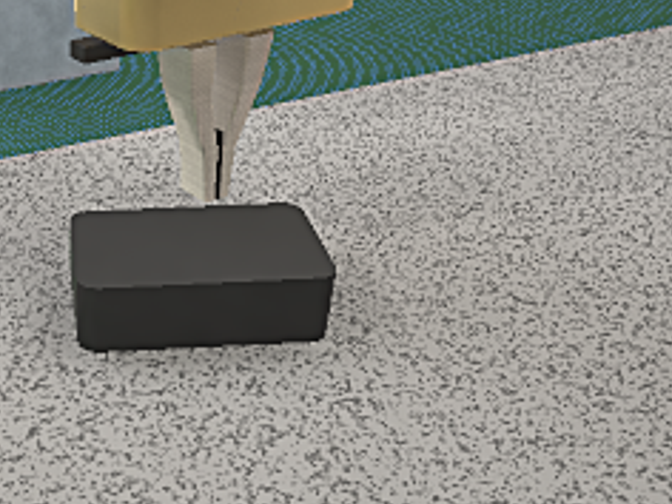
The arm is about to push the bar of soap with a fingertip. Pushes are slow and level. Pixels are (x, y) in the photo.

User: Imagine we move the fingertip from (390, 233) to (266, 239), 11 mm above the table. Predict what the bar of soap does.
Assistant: It slides, and turns counterclockwise by about 10° (seen from above).
